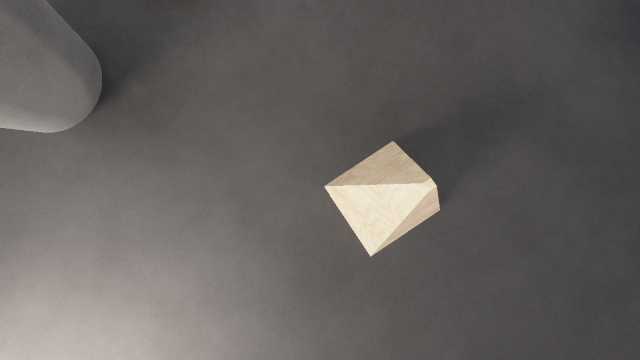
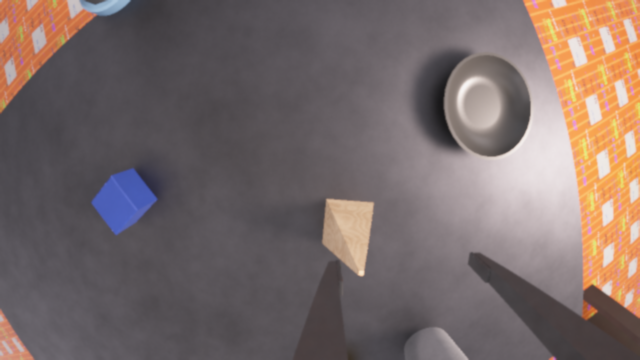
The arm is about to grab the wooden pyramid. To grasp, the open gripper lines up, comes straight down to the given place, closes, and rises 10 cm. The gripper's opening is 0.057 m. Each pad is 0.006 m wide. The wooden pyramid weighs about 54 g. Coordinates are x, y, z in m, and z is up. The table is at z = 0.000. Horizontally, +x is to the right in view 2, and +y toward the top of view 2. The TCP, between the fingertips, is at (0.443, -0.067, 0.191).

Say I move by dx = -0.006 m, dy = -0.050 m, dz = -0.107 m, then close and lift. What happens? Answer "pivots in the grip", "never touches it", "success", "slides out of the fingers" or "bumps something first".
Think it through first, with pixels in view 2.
Open fingertips: (322, 260) and (394, 257)
Their height above the table: 0.084 m
Way in: clear.
The fingers overlap it by 0.024 m from their tips.
Width at the pads: 0.013 m
Once gripped, the pads press on it about 10° from head-on.
Weight: about 54 g
Center of mass: (350, 233), 0.001 m horizontally from the middle of where it's gripped
The pads can hold that.
Answer: success

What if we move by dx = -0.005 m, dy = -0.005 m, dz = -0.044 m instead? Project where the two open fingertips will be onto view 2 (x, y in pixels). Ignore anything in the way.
(325, 238) and (426, 234)

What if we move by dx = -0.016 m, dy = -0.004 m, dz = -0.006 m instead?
(301, 268) and (429, 263)

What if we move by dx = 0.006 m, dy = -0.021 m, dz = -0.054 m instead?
(343, 256) and (434, 251)

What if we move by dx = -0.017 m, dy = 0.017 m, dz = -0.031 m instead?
(300, 205) and (415, 203)
